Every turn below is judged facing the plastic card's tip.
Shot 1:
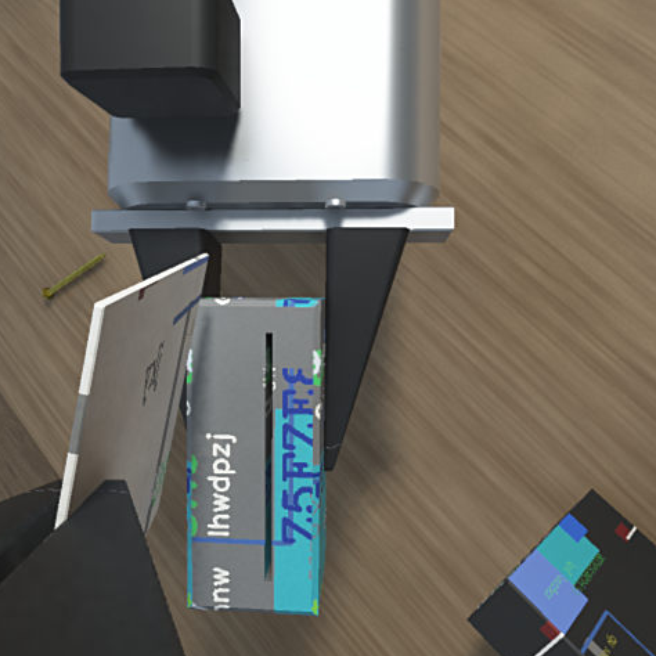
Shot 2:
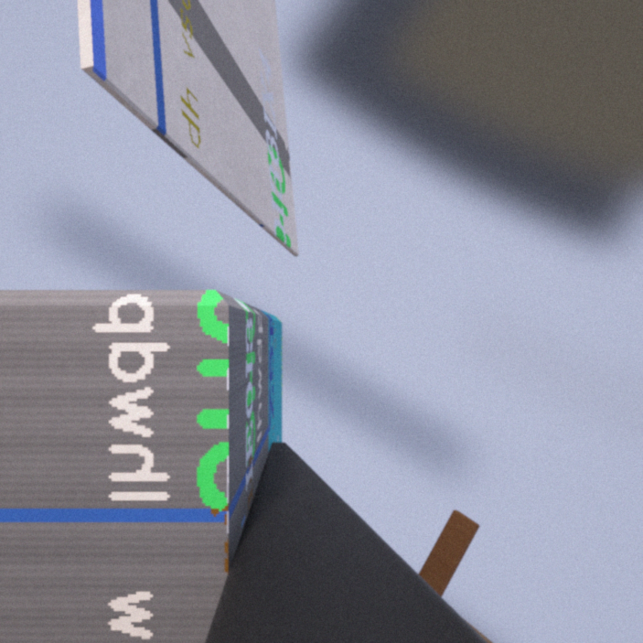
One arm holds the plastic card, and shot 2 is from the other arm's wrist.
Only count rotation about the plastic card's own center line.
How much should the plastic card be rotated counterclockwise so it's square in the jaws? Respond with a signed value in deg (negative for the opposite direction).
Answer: -12.1
